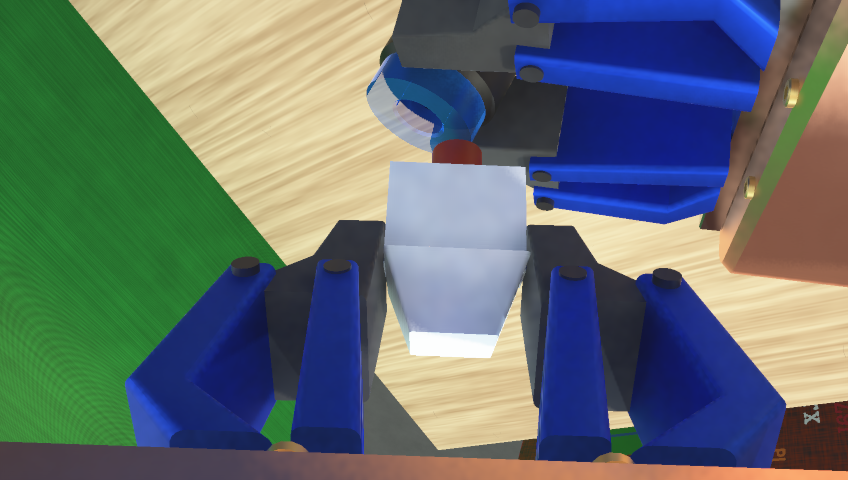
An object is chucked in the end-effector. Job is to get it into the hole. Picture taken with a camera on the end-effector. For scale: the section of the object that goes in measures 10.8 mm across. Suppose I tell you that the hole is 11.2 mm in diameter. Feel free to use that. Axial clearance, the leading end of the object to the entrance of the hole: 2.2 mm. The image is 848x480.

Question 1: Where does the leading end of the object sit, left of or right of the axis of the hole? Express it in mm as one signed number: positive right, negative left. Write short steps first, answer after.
Leading end at (457, 152), hole at (418, 118)
Gap along the axis ≈ 2.2 mm
Pushed straight in, it lands at (461, 144)
Its miss has a component of 50.3 px right
Scale that way ≈ 4.6 px/mm
Offset = 50.3 / 4.6 = 10.9 mm
Answer: +10.9
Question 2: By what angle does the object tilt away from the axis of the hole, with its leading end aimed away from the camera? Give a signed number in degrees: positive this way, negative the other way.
+8
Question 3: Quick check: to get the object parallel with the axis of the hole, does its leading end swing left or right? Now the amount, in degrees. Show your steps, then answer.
Leading end at (457, 152)
30 mm back along its center line: (453, 280)
If it were straight, that would be at (393, 268)
The difference has a component of 57.2 px right
At about 4.95 px/mm, that's 57.2 / 4.95 = 11.6 mm
Its back end leans asin(11.6 / 30) = 23° that way, so its leading end points left
Answer: 23 degrees right
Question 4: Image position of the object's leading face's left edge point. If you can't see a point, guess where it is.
(434, 147)
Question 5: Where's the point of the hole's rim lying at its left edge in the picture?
(395, 105)
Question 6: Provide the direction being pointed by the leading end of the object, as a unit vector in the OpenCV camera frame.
[0.04, -0.91, 0.42]
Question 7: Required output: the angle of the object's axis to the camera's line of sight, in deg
58
